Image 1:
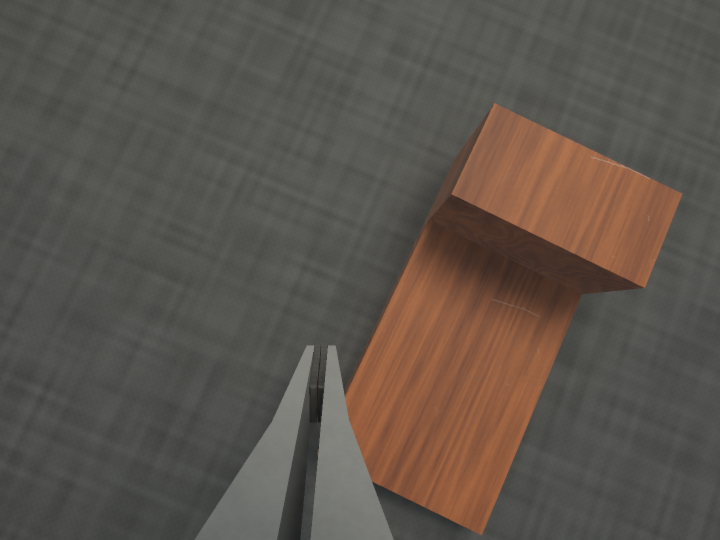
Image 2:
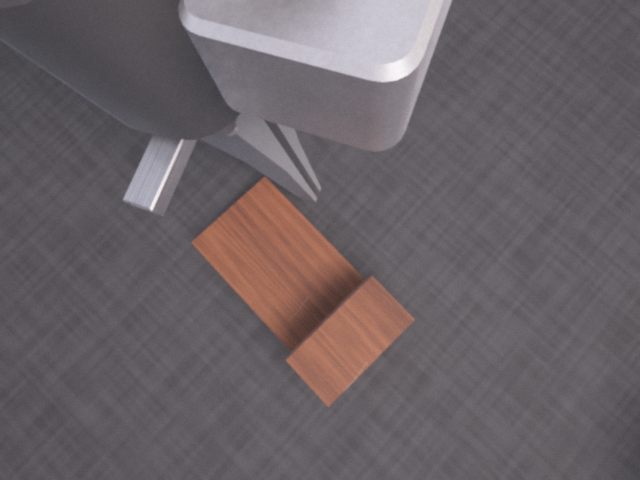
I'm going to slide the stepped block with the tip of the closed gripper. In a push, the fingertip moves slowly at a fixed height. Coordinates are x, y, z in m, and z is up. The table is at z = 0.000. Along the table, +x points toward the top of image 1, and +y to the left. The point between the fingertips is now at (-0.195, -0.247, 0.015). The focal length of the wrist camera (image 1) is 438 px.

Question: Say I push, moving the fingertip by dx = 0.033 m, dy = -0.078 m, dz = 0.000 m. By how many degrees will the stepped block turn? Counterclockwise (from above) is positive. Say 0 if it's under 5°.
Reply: 0

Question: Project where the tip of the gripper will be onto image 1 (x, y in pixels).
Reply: (556, 257)
